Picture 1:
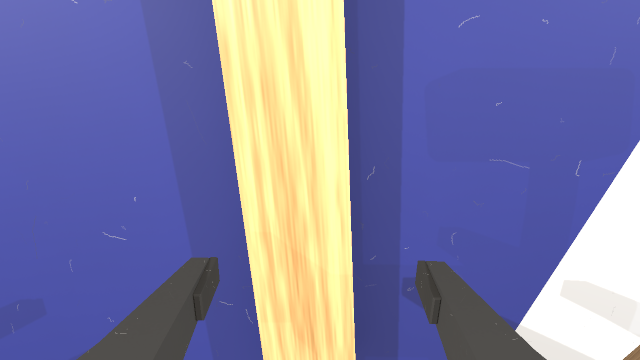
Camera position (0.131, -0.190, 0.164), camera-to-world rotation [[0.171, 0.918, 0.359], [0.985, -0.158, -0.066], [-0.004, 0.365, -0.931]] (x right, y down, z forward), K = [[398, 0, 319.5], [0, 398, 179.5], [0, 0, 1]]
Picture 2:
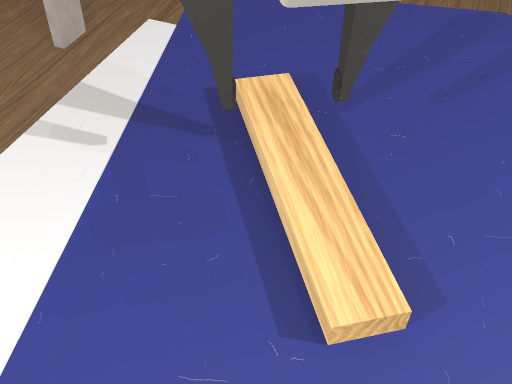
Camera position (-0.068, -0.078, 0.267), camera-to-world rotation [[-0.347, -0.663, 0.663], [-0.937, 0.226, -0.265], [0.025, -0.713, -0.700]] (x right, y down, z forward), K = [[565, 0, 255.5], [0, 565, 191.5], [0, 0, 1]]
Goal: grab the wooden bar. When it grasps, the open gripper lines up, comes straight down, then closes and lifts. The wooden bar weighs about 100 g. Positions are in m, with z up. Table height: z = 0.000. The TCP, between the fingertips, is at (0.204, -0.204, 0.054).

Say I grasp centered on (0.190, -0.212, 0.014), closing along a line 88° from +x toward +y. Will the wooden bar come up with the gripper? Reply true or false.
true
